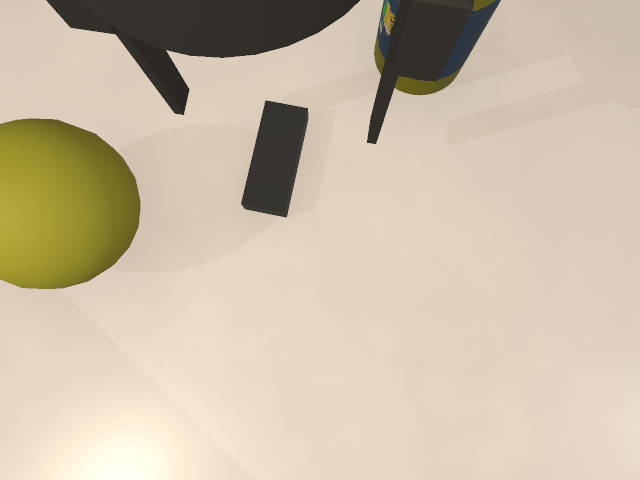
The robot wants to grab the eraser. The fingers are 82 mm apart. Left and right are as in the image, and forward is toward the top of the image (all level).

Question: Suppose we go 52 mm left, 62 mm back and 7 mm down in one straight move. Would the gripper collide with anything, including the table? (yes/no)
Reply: yes
